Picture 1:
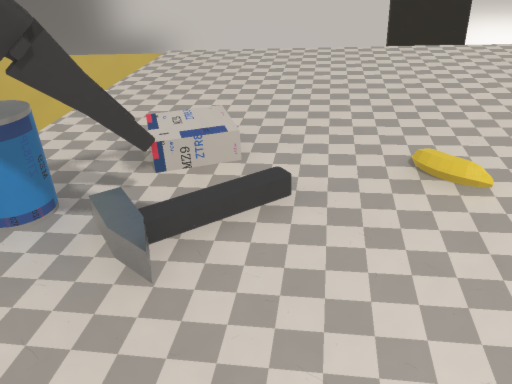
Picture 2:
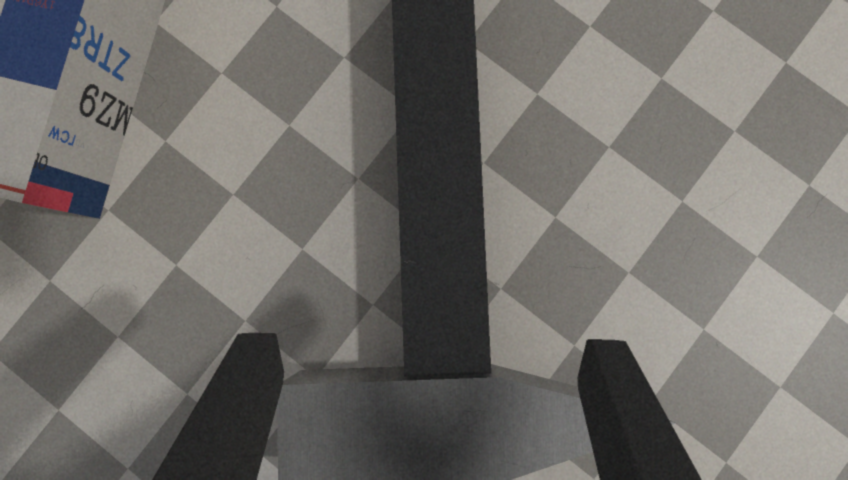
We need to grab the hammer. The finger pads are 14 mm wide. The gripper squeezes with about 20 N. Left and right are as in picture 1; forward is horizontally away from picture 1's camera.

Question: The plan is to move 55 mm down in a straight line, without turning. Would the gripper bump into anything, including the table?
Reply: No.
